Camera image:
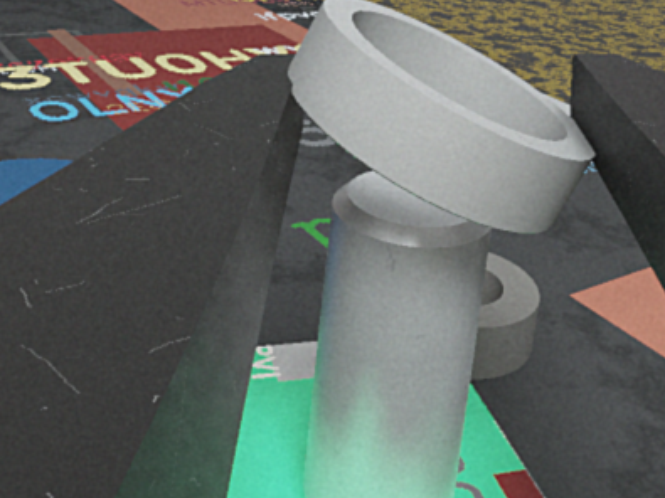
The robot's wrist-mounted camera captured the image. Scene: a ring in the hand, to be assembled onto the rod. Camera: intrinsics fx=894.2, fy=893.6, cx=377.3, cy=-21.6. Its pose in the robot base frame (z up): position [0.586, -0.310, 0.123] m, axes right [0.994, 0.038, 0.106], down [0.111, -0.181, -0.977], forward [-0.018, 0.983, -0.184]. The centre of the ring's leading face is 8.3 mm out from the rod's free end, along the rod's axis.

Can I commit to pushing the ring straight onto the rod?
No. Tilt the ring's top 22° left and 2° towards the camera, pivoting on its bottom. Then guide it straight on.

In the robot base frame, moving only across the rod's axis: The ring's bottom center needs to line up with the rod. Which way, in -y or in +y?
-y

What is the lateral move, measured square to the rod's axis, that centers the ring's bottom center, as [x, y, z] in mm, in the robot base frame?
[0.0, -1.3, 0.0]
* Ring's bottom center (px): (420, 140)
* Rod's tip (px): (413, 196)
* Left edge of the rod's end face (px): (347, 186)
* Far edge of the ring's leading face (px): (423, 99)
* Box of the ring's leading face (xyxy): [286, 61, 552, 235]
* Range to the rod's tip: 13.6 cm
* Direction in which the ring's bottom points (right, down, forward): [-0.47, 0.87, 0.16]
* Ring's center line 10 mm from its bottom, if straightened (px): (428, 75)
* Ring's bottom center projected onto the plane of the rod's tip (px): (414, 192)
